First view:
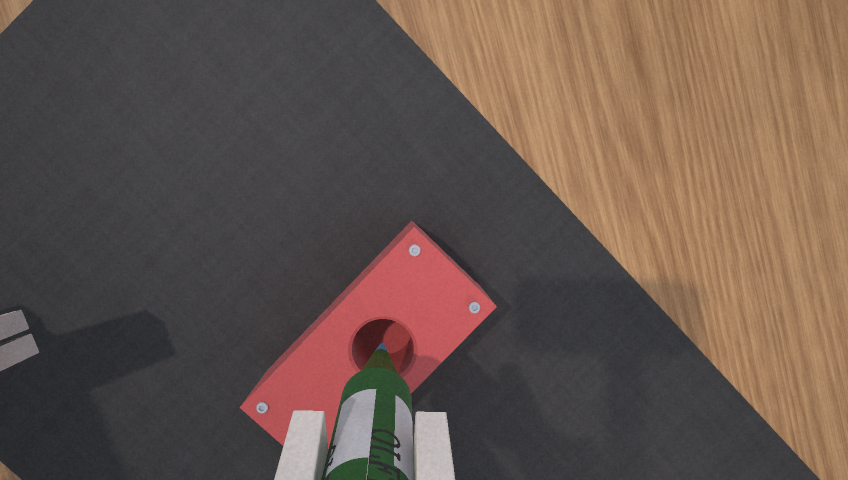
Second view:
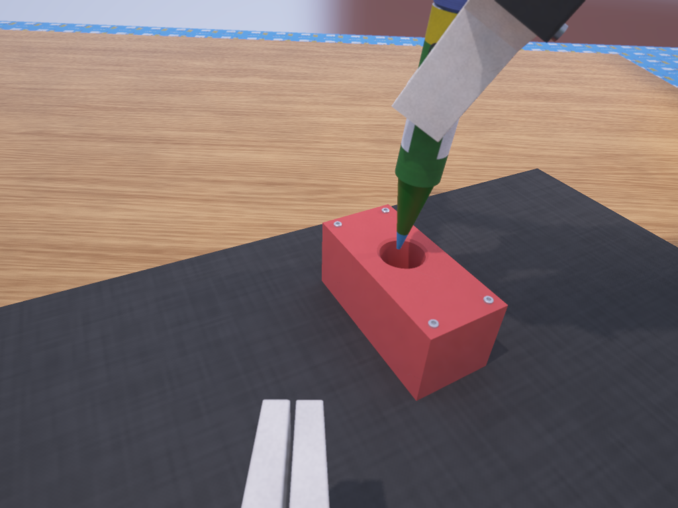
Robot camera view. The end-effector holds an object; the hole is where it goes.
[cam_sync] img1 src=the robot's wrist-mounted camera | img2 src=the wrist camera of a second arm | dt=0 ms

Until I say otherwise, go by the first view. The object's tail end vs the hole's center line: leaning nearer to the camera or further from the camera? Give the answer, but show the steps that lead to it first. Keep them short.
If it were straight, the object would be seen about 17° from end-on
It's seen about 22° from end-on
Its tail end leans 22 - 17 = 5° further from the camera, so its leading end points nearer to the camera
Final answer: Further
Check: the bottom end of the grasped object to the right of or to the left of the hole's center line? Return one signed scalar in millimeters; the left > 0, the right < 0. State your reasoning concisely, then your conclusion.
Leading end at (382, 345), hole at (382, 350)
Gap along the axis ≈ 1.9 mm
Pushed straight in, it lands at (382, 344)
Its miss has a component of 1.2 px to the left
Scale that way ≈ 2.95 px/mm
Offset = 1.2 / 2.95 = 0.4 mm
Final answer: 0.4
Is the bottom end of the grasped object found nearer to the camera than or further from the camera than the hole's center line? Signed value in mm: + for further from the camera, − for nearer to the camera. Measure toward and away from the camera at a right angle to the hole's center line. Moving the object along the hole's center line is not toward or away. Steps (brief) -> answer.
The first view: leading end at (382, 345), hole at (382, 350)
The second view: leading end at (398, 248), hole at (402, 252)
Let g be the gap along the axis, d the offset away from the first view's camera, and s the offset to the right in the first view
s ≈ -0.4 mm
In the first view it looks -1.4 mm out along the axis: 0.3 g + 0.95 d = -1.4
In the second view it looks 1.6 mm out along the axis: 0.8 g - 0.13 d + 0.59 s = 1.6
Solving: g = 2.0 mm, d = -2.1 mm
Final answer: -2.1
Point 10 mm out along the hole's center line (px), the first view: (381, 359)
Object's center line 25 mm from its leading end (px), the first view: (378, 378)
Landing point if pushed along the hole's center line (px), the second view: (397, 251)
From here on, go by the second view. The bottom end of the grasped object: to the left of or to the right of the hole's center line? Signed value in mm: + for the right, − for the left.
-2.2
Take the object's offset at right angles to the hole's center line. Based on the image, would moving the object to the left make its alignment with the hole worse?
Yes
